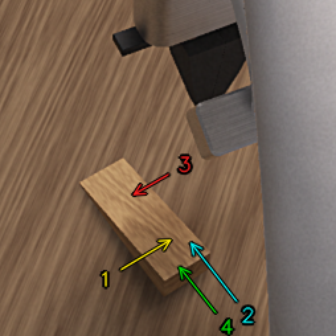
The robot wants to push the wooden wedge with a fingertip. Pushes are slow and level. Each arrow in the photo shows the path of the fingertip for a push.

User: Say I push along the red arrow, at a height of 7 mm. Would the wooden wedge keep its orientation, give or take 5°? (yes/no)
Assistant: no
